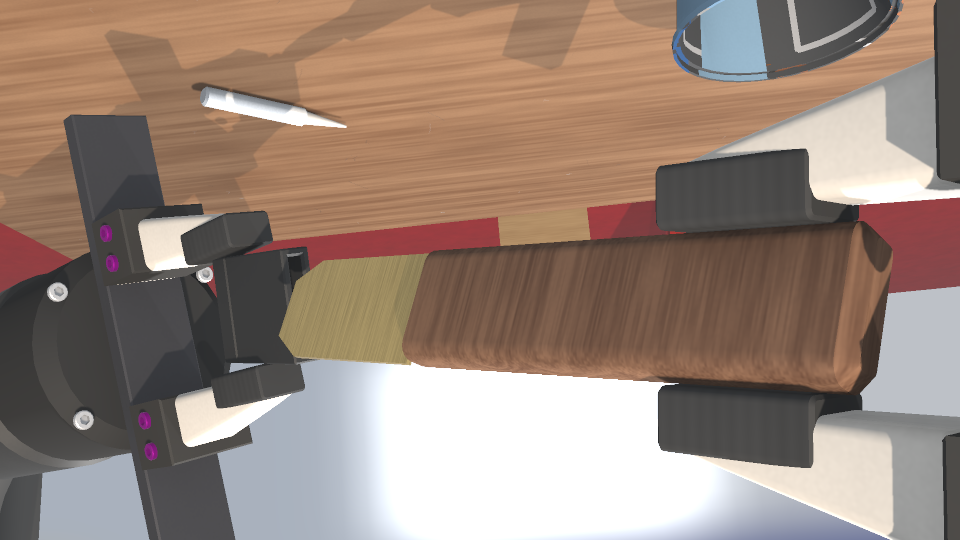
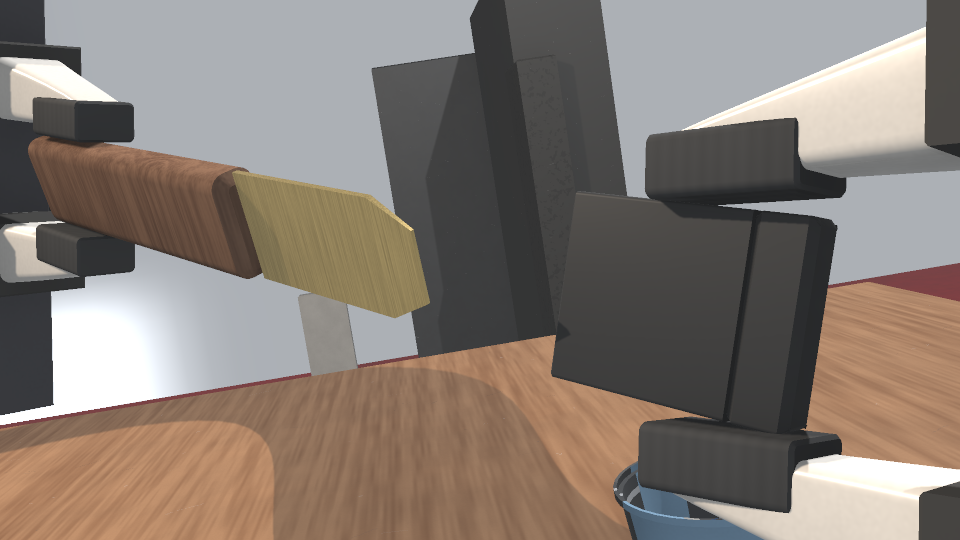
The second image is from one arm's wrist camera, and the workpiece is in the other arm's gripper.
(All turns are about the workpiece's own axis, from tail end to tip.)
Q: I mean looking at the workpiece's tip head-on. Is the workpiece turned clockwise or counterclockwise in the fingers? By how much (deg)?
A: counterclockwise, 20°
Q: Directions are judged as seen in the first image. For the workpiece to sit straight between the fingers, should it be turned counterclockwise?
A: yes
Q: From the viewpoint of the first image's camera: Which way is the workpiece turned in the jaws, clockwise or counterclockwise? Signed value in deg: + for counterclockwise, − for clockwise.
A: -20
